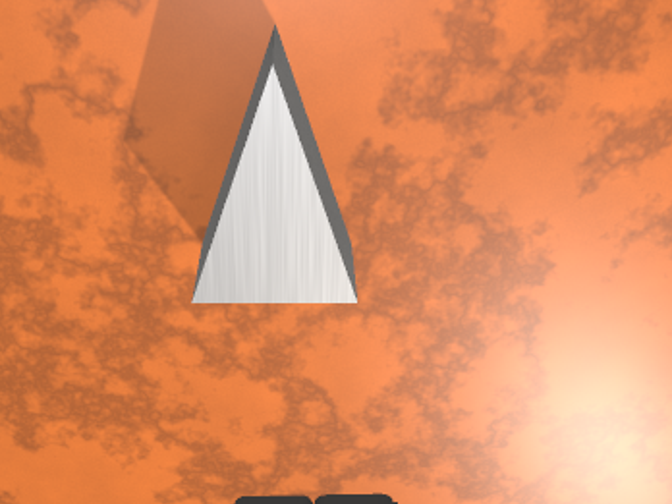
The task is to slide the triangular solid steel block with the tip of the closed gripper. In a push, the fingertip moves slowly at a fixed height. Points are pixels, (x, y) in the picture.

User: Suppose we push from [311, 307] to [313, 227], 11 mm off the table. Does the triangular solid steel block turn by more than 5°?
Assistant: Yes.
